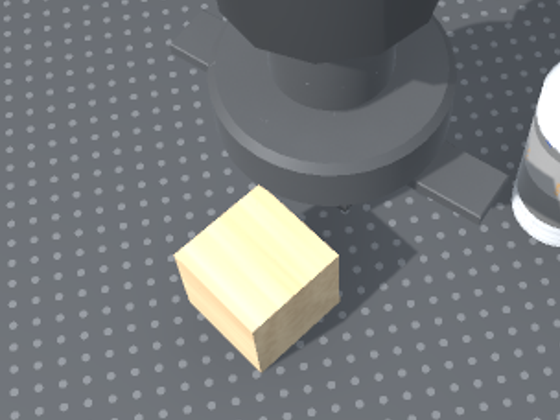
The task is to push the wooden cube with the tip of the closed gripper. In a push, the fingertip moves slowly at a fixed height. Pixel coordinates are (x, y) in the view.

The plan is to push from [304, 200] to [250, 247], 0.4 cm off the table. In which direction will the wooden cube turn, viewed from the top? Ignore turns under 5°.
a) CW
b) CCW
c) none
b
